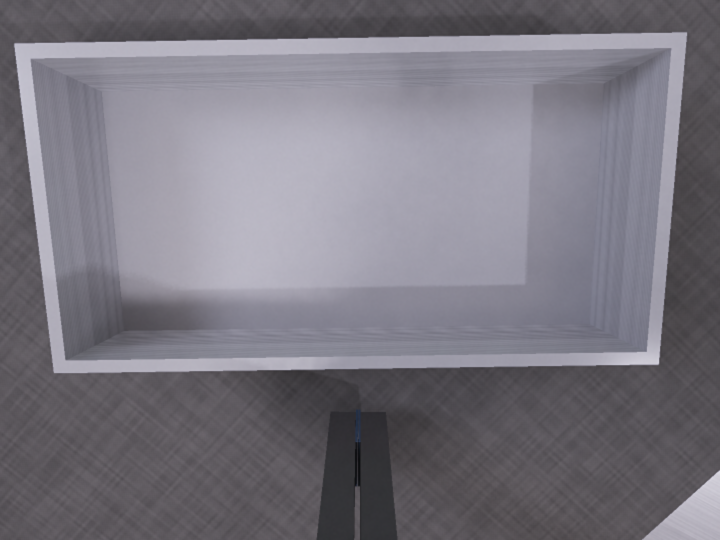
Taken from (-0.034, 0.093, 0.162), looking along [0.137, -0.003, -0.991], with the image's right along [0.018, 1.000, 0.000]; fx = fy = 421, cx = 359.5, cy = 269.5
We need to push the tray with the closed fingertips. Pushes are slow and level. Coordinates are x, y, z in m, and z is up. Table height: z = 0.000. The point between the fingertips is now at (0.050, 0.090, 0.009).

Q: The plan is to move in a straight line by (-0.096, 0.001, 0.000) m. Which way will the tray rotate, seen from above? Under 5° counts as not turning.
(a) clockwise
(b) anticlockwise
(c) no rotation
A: c

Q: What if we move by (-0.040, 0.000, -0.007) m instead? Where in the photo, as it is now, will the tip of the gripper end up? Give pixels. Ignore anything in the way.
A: (356, 323)
